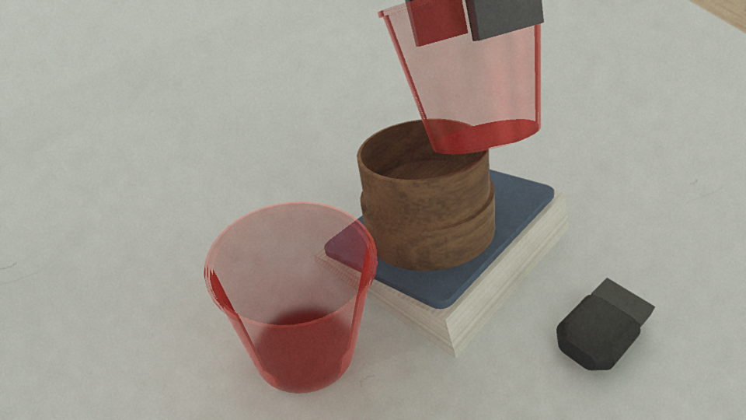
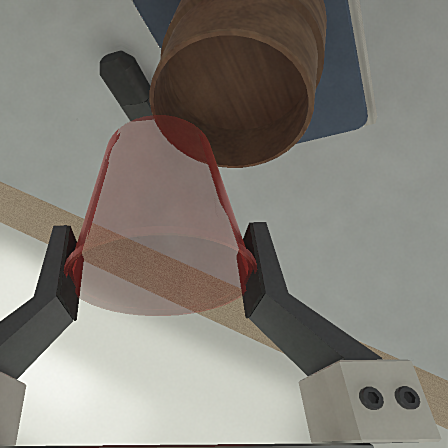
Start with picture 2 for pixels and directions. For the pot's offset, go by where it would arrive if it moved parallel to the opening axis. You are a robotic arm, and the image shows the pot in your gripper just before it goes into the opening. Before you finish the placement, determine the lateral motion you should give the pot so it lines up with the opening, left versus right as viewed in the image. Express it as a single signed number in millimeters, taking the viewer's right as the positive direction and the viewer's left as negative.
+19 mm
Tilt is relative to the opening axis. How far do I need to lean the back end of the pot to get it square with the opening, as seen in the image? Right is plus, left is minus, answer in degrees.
-16°
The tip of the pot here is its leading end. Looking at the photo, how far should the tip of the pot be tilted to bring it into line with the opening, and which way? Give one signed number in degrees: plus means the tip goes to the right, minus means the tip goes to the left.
16°
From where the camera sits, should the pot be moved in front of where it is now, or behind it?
in front
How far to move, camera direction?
23 mm toward the camera.
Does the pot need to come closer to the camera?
Yes.
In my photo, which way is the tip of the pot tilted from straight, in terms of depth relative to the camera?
Away from the camera
